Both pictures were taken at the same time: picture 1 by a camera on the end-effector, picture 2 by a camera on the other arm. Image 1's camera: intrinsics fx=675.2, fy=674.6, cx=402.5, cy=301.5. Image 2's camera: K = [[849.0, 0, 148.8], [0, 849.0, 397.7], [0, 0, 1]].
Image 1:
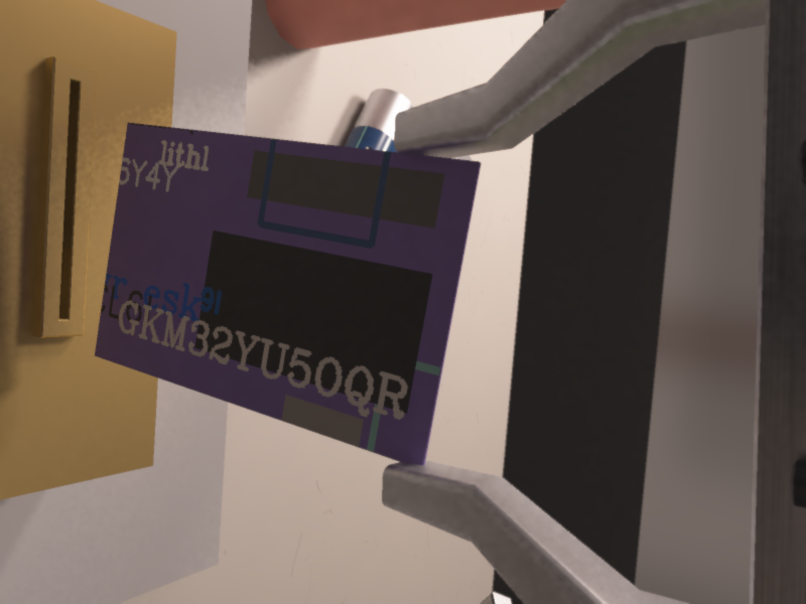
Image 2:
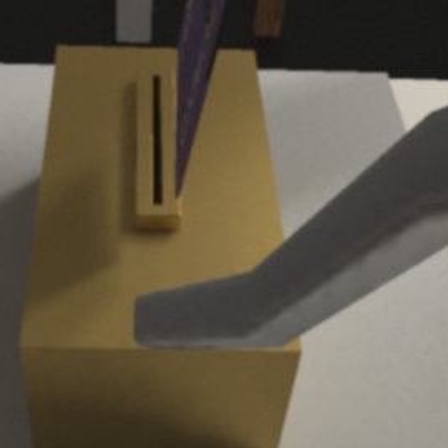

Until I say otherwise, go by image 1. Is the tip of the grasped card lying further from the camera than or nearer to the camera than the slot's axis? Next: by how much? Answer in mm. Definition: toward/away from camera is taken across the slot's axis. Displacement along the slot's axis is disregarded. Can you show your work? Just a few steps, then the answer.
Image 1: tip at (111, 240), slot at (69, 201)
Image 2: tip at (177, 116), slot at (156, 134)
Let g be the gap along the axis, d the offset away from image 1's camera, and s the offset downward in image 1
s ≈ 8.8 mm
In image 1 it looks 8.0 mm out along the axis: 0.48 g + 0.88 d - 0.05 s = 8.0
In image 2 it looks 4.2 mm out along the axis: 0.83 g + 0.06 d - 0.55 s = 4.2
Solving: g = 10.6 mm, d = 3.8 mm
Answer: 3.8 mm further

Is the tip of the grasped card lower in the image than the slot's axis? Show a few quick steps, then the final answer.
Tip at (111, 240), slot at (69, 201)
Gap along the axis ≈ 10.5 mm
Pushed straight in, it lands at (86, 239)
Its miss has a component of 37.7 px toward the bottom of the picture
Scale that way ≈ 4.28 px/mm
Offset = 37.7 / 4.28 = 8.8 mm
Answer: yes

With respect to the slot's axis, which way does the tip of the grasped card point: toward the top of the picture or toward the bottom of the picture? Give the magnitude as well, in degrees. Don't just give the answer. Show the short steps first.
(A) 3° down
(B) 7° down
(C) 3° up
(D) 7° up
Tip at (111, 240)
50 mm back along its center line: (285, 280)
If it were straight, that would be at (264, 249)
The difference has a component of 31.7 px toward the bottom of the picture
At about 5.23 px/mm, that's 31.7 / 5.23 = 6.1 mm
Its back end leans asin(6.1 / 50) = 7° that way, so its tip points toward the top of the picture
Answer: D

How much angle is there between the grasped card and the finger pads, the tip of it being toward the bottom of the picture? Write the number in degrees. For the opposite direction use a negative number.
-10

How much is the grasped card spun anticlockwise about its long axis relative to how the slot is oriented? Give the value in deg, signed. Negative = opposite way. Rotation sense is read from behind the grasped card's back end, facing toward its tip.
-1

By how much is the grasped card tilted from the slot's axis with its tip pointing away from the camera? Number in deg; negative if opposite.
-7

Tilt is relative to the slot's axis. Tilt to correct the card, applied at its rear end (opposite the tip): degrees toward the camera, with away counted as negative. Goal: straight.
7°
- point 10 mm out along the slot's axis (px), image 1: (93, 201)
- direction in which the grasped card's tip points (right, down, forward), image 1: [-0.87, -0.20, 0.45]
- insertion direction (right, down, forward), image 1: [-0.82, -0.09, 0.57]
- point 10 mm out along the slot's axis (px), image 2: (158, 98)
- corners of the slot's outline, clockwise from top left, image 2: (151, 75), (159, 75), (162, 204), (153, 204)
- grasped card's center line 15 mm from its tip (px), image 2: (191, 60)
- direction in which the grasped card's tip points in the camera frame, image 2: [-0.16, 0.53, 0.83]
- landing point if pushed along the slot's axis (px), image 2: (175, 155)

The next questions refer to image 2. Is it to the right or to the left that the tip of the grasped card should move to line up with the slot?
left

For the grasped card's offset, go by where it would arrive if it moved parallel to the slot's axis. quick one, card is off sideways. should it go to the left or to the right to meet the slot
to the left
